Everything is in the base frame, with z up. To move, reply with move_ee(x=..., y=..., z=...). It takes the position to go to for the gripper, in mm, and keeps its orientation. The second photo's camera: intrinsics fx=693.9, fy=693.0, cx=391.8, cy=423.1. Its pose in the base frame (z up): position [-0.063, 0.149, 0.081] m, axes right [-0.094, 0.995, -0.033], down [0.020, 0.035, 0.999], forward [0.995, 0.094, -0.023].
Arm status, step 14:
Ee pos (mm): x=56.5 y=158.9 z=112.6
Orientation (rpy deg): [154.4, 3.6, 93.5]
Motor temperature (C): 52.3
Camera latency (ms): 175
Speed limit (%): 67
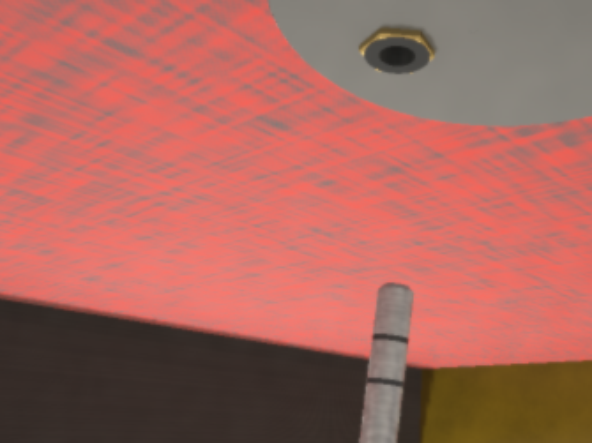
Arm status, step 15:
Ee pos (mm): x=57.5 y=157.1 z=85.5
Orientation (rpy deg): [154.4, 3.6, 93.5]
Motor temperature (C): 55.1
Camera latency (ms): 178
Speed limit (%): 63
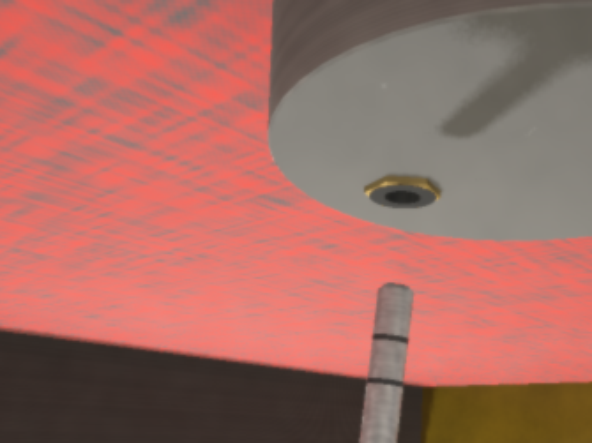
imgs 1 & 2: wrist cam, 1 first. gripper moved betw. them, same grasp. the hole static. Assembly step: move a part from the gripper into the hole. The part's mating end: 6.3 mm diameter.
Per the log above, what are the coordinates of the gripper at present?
x=57.5 y=157.1 z=85.5
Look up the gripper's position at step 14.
x=56.5 y=158.9 z=112.6
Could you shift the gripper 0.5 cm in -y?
move_ee(x=57.5, y=152.1, z=85.5)
